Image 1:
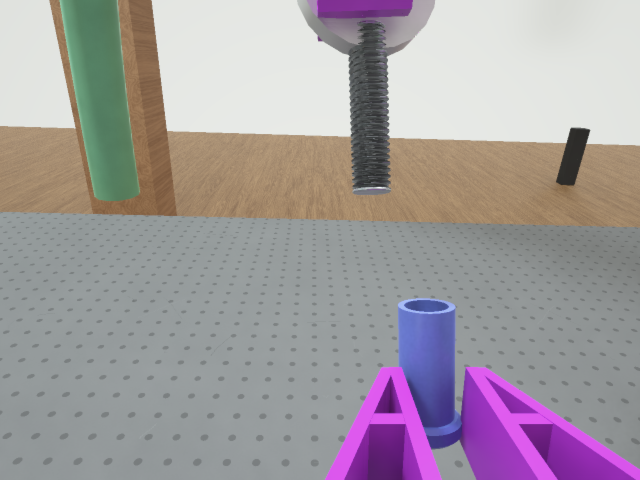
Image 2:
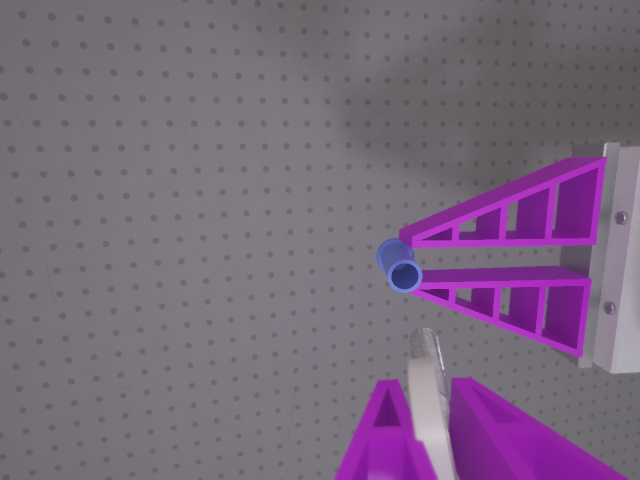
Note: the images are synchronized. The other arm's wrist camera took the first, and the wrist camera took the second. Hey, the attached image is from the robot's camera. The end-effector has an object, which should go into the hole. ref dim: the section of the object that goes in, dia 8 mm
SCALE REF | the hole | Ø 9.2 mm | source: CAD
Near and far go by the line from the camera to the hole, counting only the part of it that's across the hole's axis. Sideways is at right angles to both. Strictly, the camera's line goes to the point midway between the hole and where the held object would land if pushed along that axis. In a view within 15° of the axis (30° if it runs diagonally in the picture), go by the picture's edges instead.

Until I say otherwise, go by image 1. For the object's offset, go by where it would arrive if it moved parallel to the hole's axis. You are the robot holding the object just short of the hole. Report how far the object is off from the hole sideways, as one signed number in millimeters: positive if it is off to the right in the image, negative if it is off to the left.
-10.8 mm
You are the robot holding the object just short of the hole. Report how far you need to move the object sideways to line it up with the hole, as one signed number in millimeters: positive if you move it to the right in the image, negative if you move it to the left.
+10.8 mm
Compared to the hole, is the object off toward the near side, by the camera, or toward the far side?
Toward the near side, 4.2 mm.
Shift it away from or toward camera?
Away
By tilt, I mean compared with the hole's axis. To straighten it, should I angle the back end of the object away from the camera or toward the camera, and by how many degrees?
Toward the camera, 8 degrees
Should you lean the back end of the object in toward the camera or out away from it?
toward
